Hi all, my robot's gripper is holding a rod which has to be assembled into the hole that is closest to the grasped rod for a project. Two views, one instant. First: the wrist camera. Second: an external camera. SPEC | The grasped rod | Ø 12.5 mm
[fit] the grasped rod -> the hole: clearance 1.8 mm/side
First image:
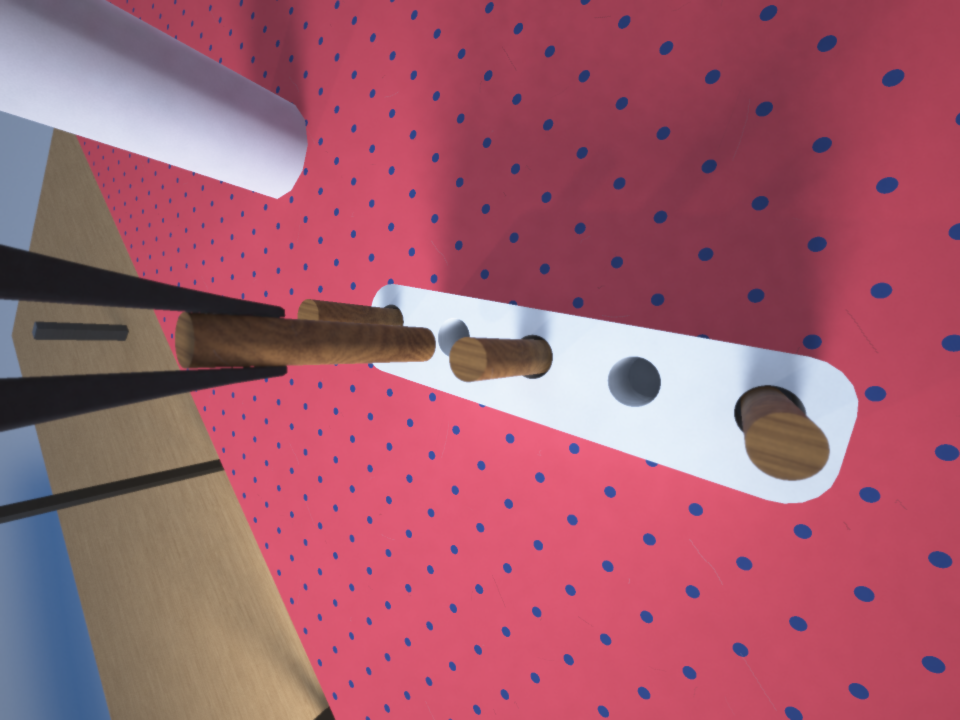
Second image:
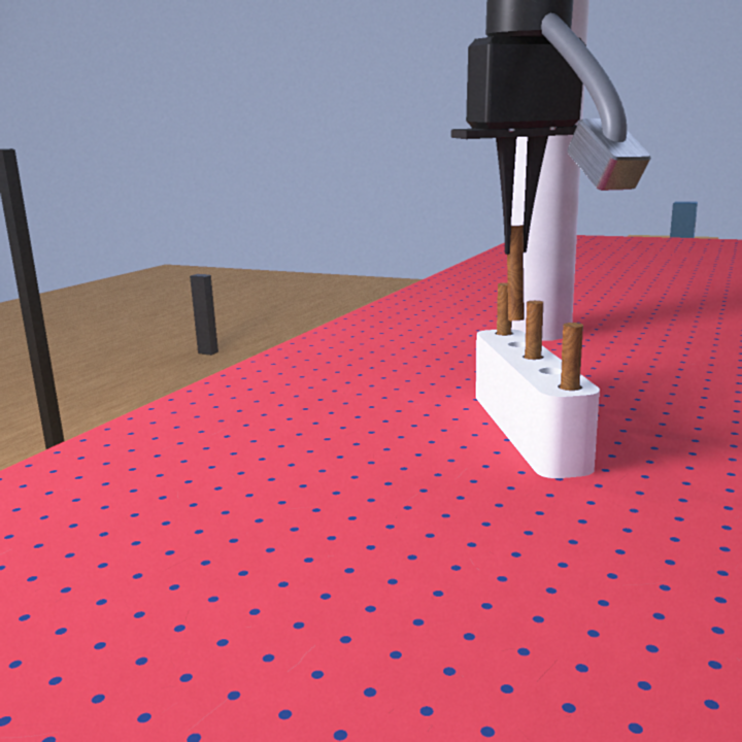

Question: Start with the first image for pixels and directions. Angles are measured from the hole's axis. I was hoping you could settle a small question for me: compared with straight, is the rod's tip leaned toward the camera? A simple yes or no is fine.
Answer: Yes
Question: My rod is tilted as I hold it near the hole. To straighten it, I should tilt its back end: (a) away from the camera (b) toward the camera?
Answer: b
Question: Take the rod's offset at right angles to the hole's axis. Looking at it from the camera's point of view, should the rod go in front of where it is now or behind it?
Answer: behind
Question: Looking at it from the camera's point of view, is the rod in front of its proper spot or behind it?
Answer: front
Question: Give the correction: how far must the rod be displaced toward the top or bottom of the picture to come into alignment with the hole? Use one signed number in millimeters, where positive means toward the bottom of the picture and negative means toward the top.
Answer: -2.9 mm
